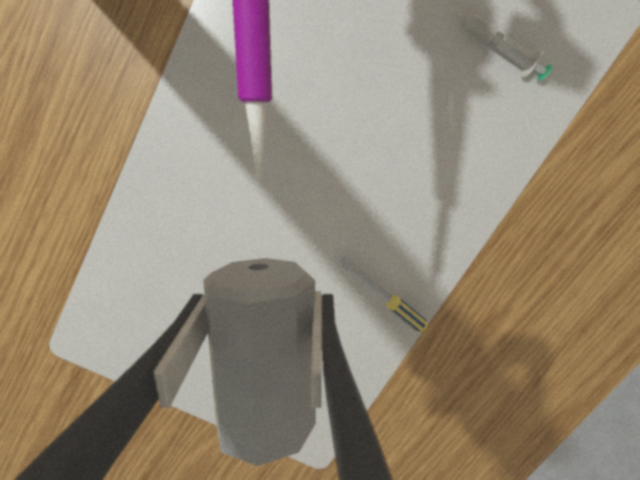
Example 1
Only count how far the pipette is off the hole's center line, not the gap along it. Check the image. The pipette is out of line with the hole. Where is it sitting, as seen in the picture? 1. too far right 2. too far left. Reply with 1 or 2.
1
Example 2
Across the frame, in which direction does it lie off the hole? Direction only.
right
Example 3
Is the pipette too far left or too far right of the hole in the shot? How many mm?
Right, 1.4 mm
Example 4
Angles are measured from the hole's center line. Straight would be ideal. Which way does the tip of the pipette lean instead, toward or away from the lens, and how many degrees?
Away from the lens, 4°
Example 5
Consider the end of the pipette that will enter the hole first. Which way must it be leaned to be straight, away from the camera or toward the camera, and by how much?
Toward the camera, 4°
